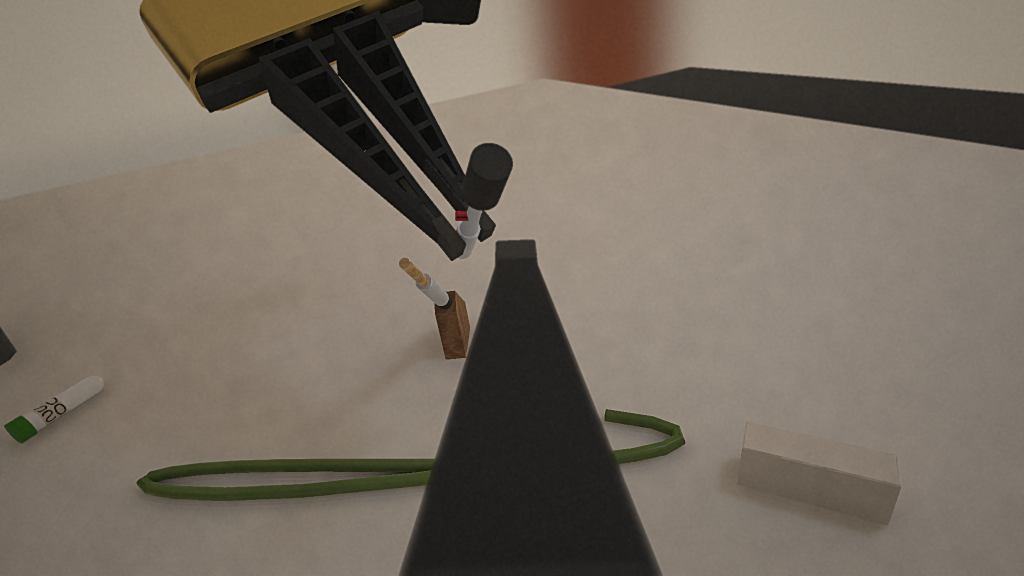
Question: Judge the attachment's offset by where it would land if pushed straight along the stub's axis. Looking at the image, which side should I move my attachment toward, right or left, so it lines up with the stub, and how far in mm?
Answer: Left, 26.7 mm

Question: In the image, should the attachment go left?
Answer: Yes

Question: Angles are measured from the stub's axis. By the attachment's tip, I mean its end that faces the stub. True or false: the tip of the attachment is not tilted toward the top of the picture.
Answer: True

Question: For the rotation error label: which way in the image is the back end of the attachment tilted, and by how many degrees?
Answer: Right, 18.5°

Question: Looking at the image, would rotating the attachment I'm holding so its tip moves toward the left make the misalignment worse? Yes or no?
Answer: Yes

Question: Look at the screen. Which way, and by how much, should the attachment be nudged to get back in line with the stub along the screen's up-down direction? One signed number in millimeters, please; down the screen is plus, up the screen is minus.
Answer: +5.1 mm

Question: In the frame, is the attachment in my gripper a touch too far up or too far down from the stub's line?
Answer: up
